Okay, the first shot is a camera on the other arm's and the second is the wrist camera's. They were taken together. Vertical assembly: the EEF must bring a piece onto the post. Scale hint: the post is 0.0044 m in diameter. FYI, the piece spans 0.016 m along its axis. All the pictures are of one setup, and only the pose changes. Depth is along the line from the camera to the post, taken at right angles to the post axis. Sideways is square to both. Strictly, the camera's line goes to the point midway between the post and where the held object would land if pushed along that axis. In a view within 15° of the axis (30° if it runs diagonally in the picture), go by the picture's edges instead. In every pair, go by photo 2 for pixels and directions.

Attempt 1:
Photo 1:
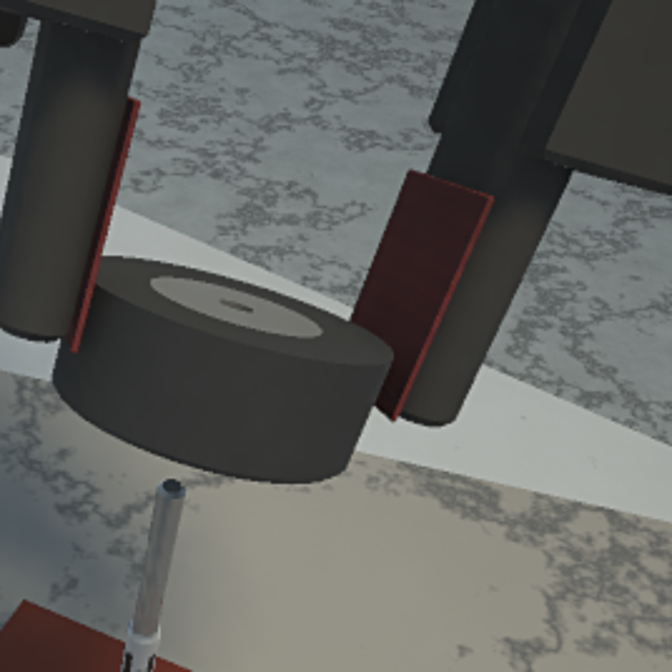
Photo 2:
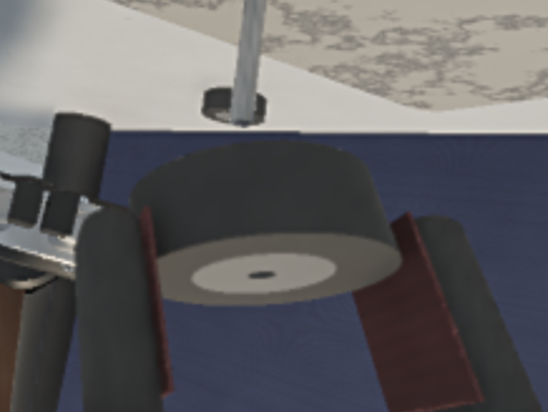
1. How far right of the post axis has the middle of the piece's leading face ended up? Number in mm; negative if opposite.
2
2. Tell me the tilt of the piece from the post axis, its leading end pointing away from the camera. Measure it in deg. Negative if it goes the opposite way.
14
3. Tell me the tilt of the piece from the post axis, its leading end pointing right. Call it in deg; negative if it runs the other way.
-17

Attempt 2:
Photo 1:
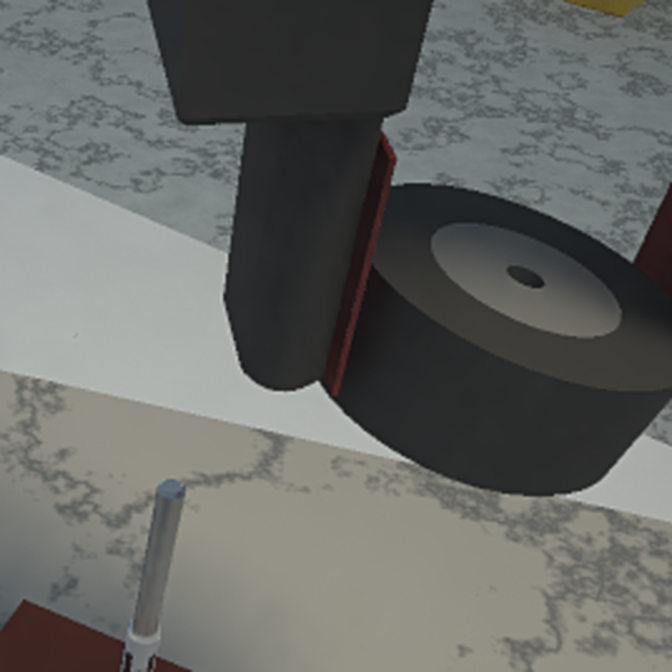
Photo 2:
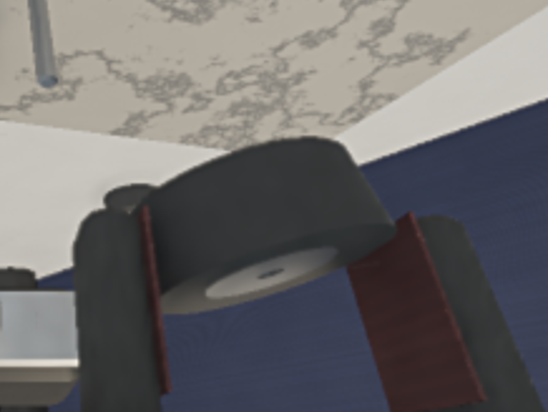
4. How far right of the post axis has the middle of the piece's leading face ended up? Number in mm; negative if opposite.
30
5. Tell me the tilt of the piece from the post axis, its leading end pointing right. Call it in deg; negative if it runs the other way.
-9
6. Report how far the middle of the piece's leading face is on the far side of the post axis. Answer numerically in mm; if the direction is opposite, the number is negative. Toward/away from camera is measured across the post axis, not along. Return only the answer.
15

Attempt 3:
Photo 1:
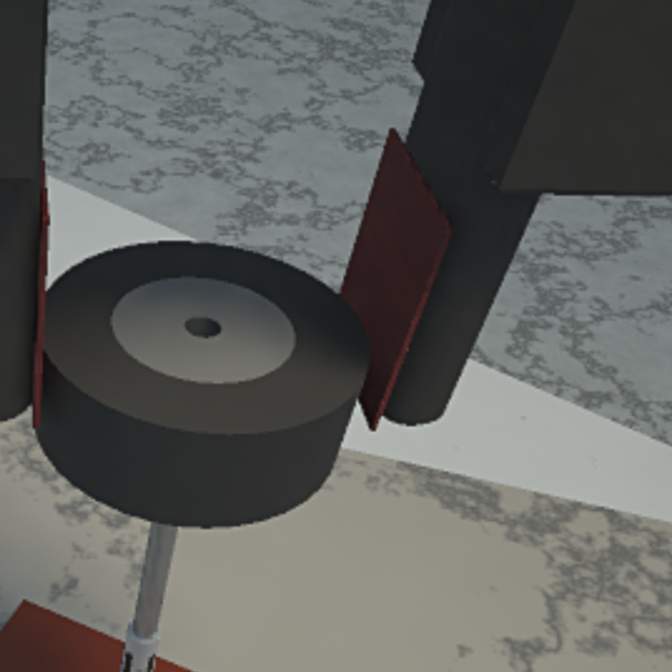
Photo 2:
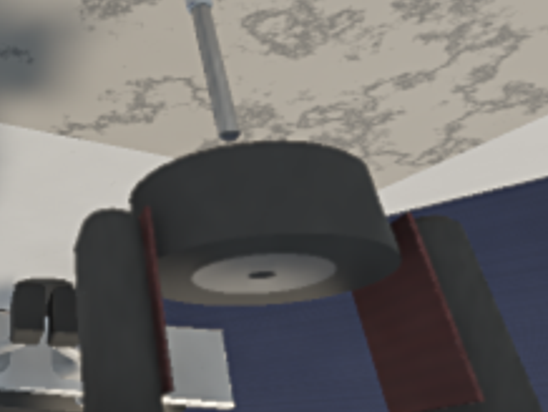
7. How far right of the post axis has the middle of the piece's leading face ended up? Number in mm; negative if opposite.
0
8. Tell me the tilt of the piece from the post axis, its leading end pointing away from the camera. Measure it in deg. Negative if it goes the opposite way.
0
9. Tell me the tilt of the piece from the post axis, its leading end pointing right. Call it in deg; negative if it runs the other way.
0
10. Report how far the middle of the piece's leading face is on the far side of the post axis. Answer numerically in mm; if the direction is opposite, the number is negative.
0

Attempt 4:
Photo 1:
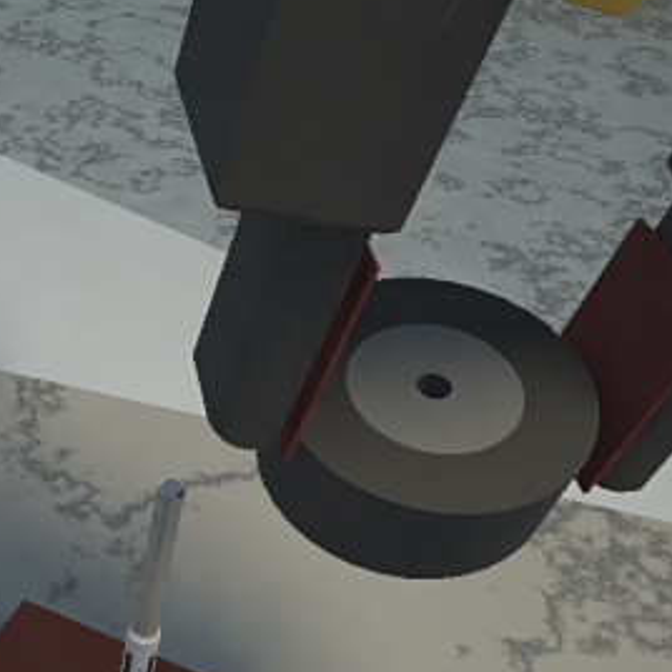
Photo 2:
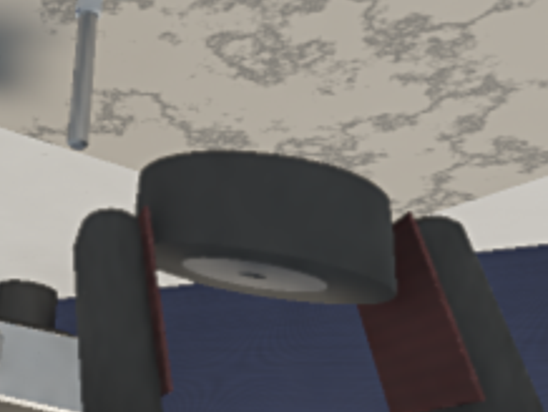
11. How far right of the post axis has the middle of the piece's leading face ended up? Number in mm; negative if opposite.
33
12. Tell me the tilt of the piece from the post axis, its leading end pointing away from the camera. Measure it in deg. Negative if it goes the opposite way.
-9
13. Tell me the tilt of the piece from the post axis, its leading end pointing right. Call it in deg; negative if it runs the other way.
6
